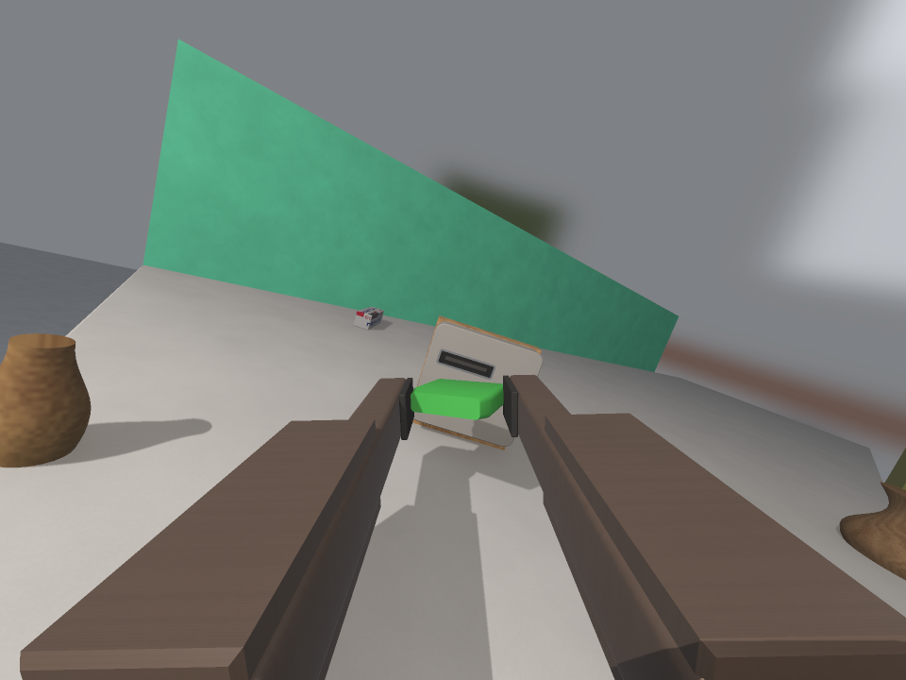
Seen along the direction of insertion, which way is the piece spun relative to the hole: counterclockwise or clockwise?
It's spun counterclockwise.
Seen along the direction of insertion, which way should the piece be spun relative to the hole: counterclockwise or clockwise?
It should be spun clockwise.
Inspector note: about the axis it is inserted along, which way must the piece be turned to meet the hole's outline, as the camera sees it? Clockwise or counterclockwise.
clockwise
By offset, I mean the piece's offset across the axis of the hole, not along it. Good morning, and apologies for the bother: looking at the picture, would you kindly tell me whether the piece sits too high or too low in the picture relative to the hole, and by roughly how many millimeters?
Too low, by 3 mm
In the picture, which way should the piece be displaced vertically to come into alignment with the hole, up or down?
Up
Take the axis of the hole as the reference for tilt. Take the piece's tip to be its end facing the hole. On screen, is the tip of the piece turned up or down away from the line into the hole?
down
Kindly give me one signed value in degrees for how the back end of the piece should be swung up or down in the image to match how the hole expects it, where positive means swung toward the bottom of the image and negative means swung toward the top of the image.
+6°
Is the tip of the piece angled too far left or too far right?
Too far right
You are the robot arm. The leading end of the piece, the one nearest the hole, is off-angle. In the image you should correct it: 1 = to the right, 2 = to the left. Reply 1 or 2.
2
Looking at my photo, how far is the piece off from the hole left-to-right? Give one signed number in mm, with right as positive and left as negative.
+3 mm
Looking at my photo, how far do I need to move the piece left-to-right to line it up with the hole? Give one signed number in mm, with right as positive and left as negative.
-3 mm
